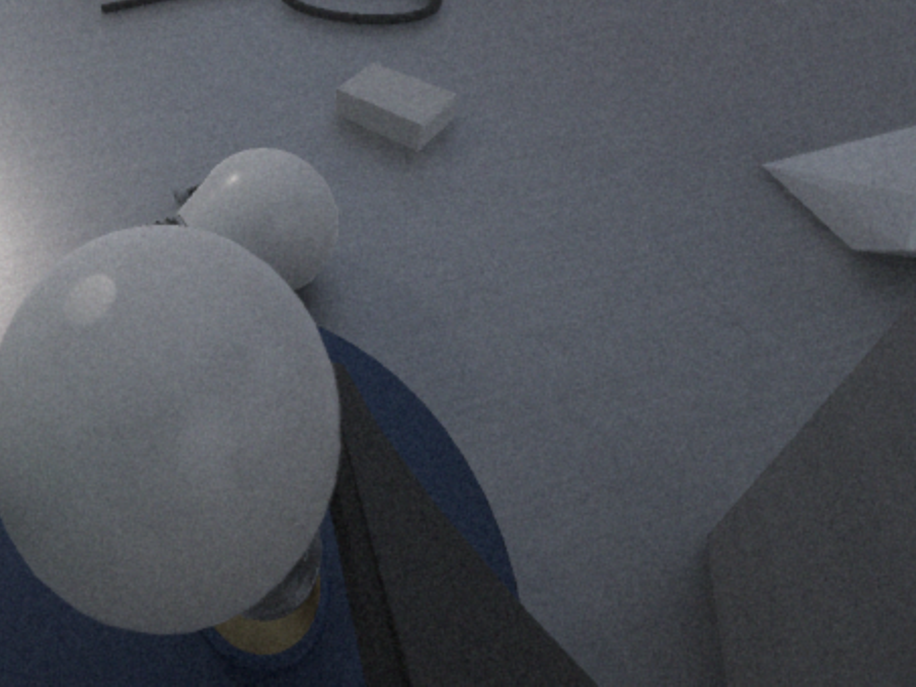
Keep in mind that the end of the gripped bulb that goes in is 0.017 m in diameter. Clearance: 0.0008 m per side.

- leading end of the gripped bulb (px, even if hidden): [263, 545]
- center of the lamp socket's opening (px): [256, 572]
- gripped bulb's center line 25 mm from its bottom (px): [203, 460]
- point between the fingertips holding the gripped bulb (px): [161, 372]
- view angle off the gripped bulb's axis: 24°
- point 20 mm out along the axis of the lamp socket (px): [255, 510]
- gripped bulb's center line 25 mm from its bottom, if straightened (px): [263, 453]
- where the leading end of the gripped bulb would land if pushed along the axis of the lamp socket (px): [263, 579]
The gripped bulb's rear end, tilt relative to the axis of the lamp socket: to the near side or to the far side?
near side
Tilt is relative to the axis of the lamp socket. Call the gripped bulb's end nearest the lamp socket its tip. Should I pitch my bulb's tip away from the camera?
No.
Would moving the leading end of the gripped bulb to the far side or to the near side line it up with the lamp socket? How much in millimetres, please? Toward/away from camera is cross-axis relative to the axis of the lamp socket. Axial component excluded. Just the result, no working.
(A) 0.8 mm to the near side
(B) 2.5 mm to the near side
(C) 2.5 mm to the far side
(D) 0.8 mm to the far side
D
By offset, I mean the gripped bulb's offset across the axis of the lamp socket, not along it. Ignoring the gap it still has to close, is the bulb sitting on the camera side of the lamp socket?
Yes
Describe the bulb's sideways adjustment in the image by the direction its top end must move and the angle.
Right, 16°
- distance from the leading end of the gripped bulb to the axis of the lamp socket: 1.2 mm
